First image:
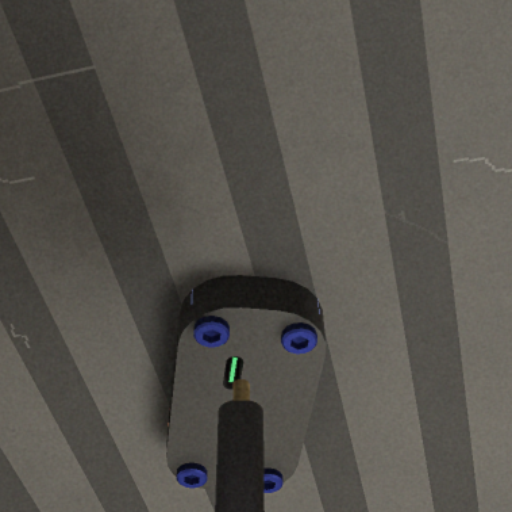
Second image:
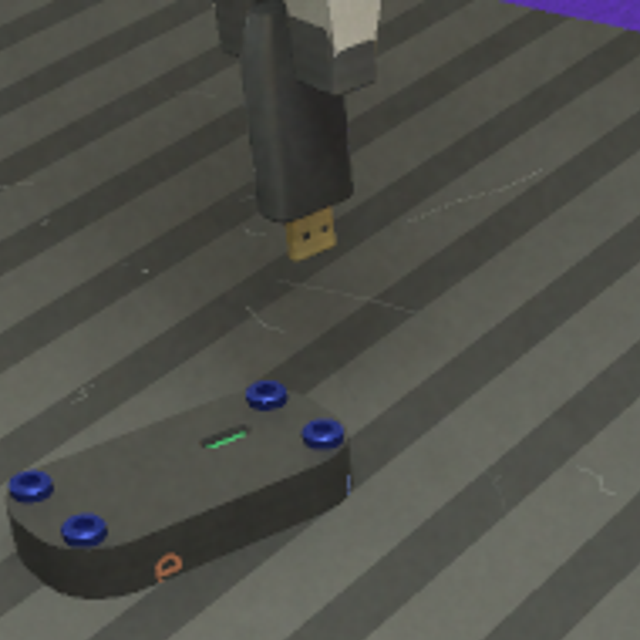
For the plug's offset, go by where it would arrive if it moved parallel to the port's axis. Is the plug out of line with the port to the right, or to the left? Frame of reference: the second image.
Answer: right

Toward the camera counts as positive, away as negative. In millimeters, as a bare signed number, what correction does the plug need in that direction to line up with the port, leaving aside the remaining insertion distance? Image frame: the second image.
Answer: 10.6

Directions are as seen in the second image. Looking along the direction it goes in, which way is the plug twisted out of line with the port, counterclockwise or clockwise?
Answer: It's twisted 7° counterclockwise out of line.

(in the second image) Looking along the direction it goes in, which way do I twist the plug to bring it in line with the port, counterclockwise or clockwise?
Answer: Twist it 7° clockwise.

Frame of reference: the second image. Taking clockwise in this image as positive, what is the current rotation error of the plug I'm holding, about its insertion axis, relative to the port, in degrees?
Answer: -7°
